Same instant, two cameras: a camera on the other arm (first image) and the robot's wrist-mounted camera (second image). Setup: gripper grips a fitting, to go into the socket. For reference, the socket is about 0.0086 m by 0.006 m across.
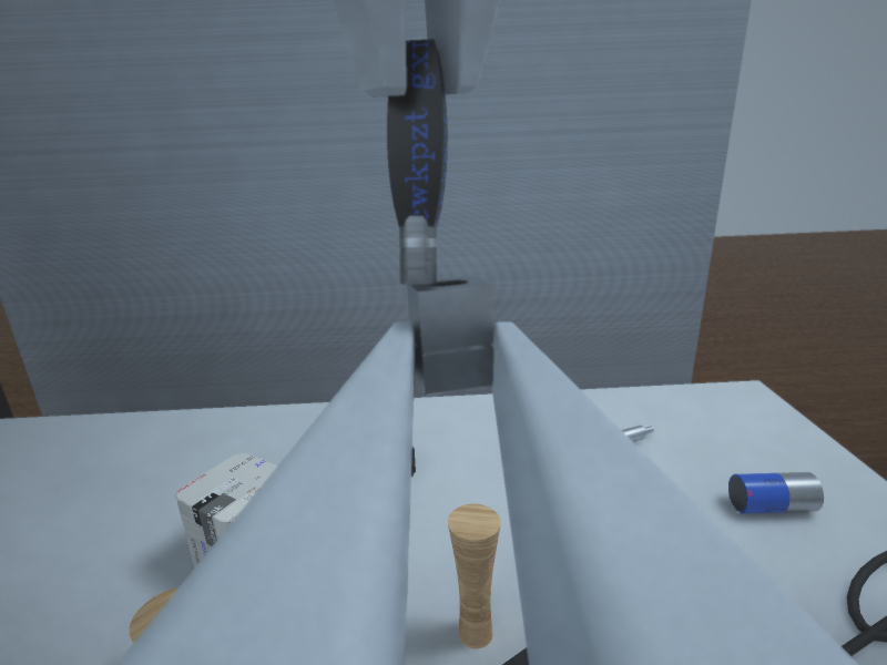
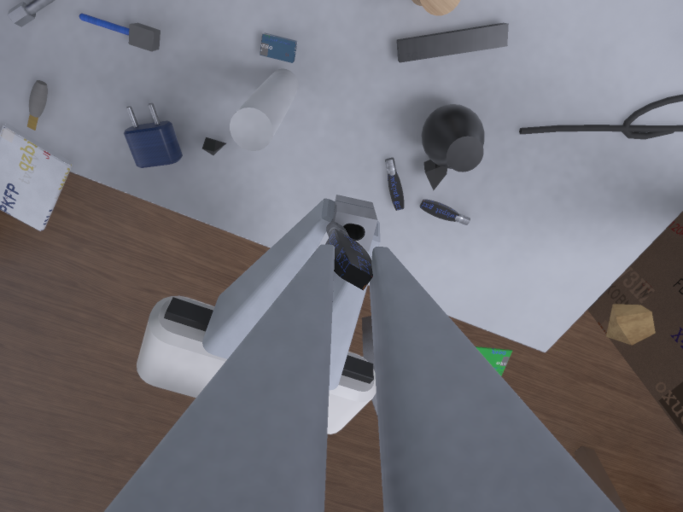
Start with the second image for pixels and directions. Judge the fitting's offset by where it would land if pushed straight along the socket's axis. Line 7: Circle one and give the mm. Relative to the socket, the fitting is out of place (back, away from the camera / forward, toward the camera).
Forward, toward the camera, 1 mm
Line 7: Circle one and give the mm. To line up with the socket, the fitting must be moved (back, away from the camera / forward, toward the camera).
Back, away from the camera, 1 mm
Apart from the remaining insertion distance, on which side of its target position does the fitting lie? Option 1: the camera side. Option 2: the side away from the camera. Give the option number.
1
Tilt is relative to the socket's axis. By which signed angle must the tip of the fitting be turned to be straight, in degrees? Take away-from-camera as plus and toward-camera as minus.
-5°
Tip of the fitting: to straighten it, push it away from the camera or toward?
Toward
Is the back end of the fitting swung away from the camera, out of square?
No
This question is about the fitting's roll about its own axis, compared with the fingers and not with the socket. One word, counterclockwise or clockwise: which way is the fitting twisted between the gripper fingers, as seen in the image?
clockwise
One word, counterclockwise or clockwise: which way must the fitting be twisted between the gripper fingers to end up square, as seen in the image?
counterclockwise
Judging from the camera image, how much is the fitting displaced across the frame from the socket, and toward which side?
7 mm toward the left
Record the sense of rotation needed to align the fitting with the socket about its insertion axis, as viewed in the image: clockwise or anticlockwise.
anticlockwise
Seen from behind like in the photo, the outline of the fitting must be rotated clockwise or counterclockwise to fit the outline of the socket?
counterclockwise
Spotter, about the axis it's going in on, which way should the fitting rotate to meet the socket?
Counterclockwise
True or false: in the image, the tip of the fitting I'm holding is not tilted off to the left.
False
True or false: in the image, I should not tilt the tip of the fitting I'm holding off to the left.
True
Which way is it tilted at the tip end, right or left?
left
